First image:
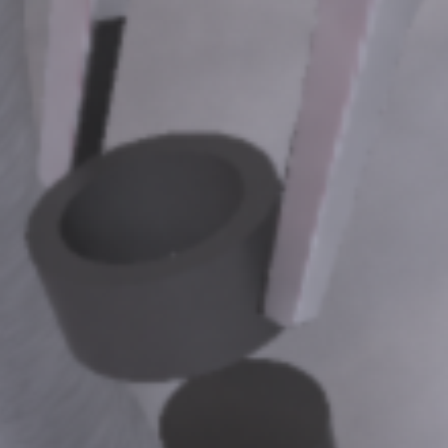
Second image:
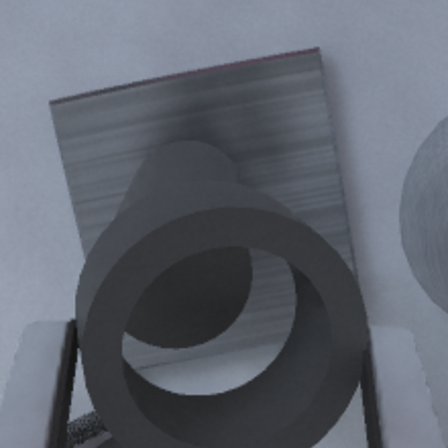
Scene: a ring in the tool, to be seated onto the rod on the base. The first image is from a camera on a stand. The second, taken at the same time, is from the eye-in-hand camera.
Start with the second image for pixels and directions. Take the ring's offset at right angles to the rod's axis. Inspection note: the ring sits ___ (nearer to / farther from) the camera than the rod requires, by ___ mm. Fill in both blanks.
Nearer to, 2 mm

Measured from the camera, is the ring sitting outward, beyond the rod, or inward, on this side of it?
Inward

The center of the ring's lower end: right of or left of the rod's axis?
Right

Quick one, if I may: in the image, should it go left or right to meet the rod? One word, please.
left

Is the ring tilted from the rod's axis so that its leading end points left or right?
Left
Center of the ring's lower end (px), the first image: (188, 304)
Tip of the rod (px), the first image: (244, 418)
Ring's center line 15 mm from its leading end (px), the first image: (156, 216)
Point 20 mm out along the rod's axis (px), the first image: (223, 319)
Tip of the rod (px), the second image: (173, 274)
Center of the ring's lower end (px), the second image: (204, 307)
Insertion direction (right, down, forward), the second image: [-0.06, -0.37, 0.93]
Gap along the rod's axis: 2.1 cm
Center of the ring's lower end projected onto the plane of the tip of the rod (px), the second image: (206, 265)
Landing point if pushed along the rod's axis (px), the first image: (211, 408)

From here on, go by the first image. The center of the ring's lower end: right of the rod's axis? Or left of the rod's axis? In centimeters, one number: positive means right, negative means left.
-0.4

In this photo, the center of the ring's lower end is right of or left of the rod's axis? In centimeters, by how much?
Left, 0.4 cm
